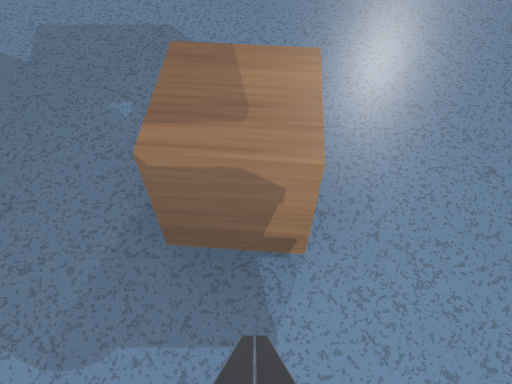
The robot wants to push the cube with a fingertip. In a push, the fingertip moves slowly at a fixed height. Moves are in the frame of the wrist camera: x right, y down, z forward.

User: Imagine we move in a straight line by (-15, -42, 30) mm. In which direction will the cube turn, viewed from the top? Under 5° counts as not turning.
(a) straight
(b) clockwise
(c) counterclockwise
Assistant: b
